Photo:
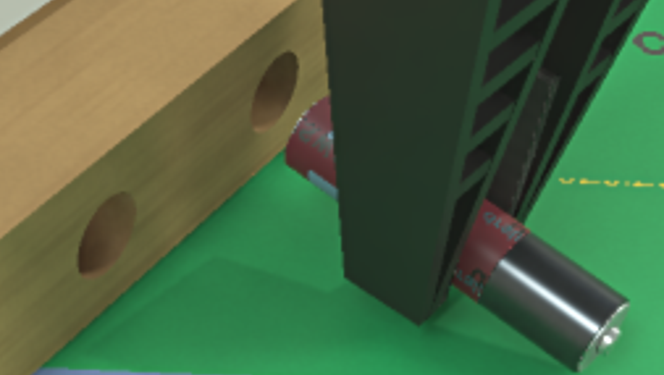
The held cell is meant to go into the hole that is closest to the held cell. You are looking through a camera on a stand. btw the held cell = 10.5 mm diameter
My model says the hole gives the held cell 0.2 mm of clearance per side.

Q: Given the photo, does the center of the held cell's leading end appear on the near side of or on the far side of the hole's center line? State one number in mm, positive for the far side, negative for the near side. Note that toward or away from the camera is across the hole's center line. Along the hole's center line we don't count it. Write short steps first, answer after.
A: Tip at (309, 129), hole at (274, 92)
Gap along the axis ≈ 7.4 mm
Pushed straight in, it lands at (259, 106)
Its miss has a component of 8.0 px to the near side
Scale that way ≈ 3.28 px/mm
Offset = 8.0 / 3.28 = 2.4 mm
Answer: -2.4

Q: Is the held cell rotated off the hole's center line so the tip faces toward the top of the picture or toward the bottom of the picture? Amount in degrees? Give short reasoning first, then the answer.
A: Tip at (309, 129)
30 mm back along its center line: (505, 268)
If it were straight, that would be at (527, 227)
The difference has a component of 46.5 px toward the bottom of the picture
At about 8.65 px/mm, that's 46.5 / 8.65 = 5.4 mm
Its tail end leans asin(5.4 / 30) = 10° that way, so its tip points toward the top of the picture
Answer: up, 10 deg

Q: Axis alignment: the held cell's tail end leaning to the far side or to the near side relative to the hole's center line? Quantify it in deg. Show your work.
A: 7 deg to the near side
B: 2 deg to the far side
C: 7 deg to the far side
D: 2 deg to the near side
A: If it were straight, the held cell would be seen about 68° from end-on
It's seen about 70° from end-on
Its tail end leans 70 - 68 = 2° to the far side, so its tip points to the near side
Answer: B

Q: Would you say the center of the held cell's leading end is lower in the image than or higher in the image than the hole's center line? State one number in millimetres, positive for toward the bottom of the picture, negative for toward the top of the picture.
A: 2.4

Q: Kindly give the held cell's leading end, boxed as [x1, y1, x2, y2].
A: [283, 94, 336, 163]

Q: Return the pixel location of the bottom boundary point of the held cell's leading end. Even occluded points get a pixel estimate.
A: (286, 163)

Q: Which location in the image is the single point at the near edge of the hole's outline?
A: (258, 84)

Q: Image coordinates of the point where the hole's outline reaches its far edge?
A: (290, 99)

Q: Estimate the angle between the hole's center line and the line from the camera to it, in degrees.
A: 66 deg
